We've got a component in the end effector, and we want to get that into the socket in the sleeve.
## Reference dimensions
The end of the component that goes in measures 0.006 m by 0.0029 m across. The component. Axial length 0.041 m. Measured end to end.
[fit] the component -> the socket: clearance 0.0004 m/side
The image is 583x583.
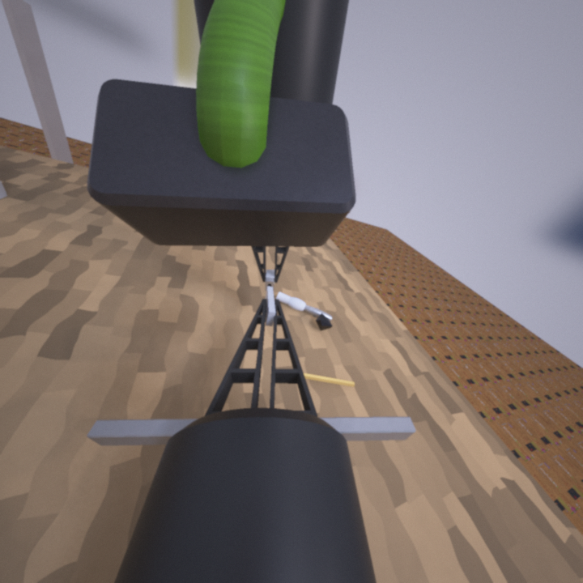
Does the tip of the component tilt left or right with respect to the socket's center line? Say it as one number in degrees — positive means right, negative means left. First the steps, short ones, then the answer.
Tip at [268, 288]
30 mm back along its center line: [269, 309]
If it were straight, that would be at [266, 313]
The difference has a component of 3.1 px right
At about 1.38 px/mm, that's 3.1 / 1.38 = 2.2 mm
Its rear end leans asin(2.2 / 30) = 4° that way, so its tip points left
Final answer: -4

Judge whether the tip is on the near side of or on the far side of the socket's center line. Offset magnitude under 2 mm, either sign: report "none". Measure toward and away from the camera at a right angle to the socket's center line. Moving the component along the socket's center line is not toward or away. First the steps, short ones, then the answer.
Tip at [268, 288], socket at [269, 286]
Gap along the axis ≈ 30.4 mm
Pushed straight in, it lands at [270, 269]
Its miss has a component of 16.5 px to the near side
Scale that way ≈ 0.82 px/mm
Offset = 16.5 / 0.82 = 20.1 mm
Final answer: Near side

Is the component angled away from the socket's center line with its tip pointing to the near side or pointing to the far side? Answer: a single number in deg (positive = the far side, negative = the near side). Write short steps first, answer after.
Tip at [268, 288]
30 mm back along its center line: [269, 309]
If it were straight, that would be at [266, 313]
The difference has a component of 3.9 px to the near side
At about 0.99 px/mm, that's 3.9 / 0.99 = 3.9 mm
Its rear end leans asin(3.9 / 30) = 7° that way, so its tip points to the far side
Final answer: 7

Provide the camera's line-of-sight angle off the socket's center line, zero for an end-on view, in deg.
37

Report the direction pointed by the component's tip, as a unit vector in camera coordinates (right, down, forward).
[-0.13, -0.51, 0.85]

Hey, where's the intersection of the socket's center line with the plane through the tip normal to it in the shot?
[267, 306]
